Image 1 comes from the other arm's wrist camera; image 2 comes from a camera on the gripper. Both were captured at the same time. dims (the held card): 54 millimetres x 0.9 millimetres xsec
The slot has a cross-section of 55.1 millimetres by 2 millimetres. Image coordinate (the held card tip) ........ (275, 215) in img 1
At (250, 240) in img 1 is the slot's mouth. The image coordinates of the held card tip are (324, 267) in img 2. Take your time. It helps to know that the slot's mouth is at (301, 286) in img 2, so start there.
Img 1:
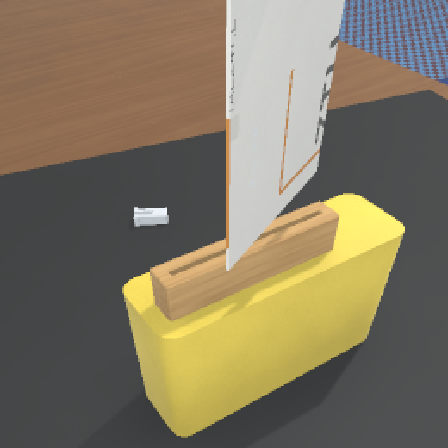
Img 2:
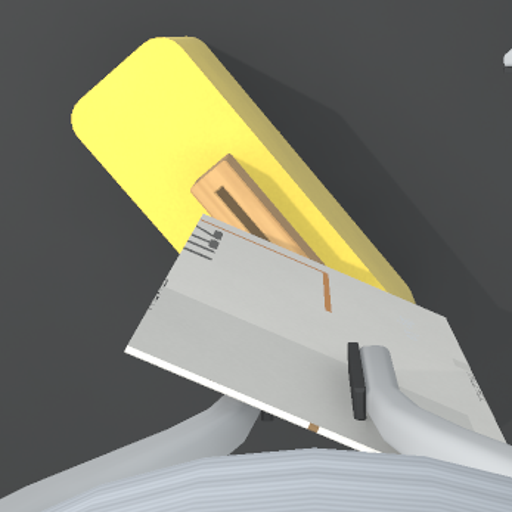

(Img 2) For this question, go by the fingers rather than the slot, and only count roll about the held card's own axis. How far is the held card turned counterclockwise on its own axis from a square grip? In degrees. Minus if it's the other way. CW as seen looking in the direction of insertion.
-25
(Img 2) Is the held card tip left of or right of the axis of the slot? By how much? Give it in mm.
right, 4.6 mm
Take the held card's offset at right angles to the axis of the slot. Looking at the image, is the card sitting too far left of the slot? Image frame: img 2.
No
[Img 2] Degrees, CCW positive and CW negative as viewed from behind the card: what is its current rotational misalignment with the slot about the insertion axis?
27°
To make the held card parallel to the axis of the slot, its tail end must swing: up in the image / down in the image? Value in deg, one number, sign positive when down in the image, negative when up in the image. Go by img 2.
0
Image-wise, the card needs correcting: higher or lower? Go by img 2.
Lower
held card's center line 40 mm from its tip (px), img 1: (294, 32)
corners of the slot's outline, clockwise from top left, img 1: (169, 270), (317, 210), (321, 213), (173, 274)
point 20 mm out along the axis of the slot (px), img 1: (253, 173)
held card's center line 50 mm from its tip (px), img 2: (329, 343)
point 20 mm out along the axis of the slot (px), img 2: (301, 312)
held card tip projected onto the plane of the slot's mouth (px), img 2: (323, 255)
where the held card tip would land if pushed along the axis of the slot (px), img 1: (272, 251)
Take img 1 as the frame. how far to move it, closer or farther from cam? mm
farther, 4.7 mm
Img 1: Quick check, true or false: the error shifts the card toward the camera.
True
